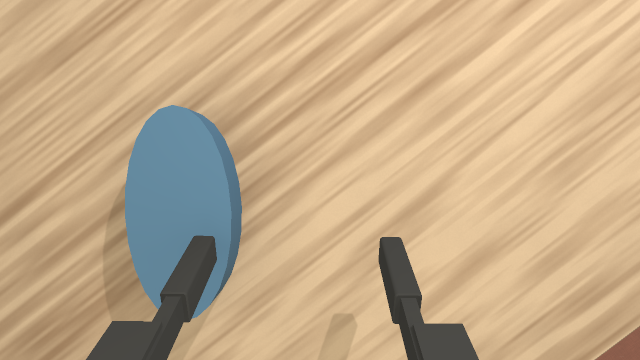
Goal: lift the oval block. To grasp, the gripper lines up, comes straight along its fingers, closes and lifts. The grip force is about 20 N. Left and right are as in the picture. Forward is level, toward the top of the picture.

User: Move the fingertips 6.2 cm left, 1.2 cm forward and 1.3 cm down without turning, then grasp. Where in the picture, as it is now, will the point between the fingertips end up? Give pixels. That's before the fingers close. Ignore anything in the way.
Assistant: [167, 216]

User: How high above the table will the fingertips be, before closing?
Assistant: 1.5 cm

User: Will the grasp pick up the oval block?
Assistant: Yes.

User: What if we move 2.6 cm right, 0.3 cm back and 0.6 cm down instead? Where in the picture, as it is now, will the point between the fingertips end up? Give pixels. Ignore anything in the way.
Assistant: [357, 254]

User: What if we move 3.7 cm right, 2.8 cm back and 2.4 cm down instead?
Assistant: [375, 295]

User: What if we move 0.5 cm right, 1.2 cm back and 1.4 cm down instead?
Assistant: [309, 268]
